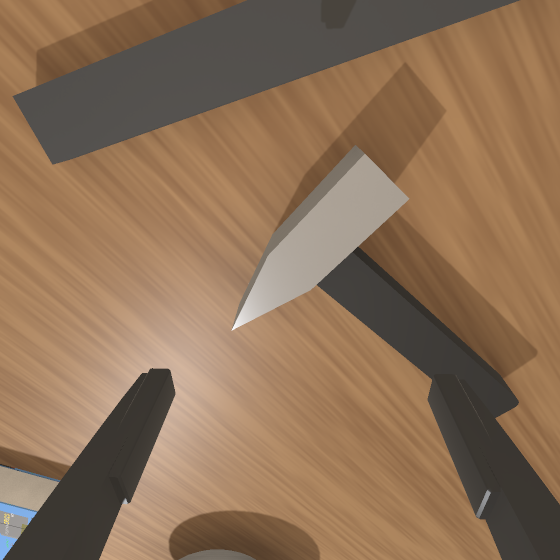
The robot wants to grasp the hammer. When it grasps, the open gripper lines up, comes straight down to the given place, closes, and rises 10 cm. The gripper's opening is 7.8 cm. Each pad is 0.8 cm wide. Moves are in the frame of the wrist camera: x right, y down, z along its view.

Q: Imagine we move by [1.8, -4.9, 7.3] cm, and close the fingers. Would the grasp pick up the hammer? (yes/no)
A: yes
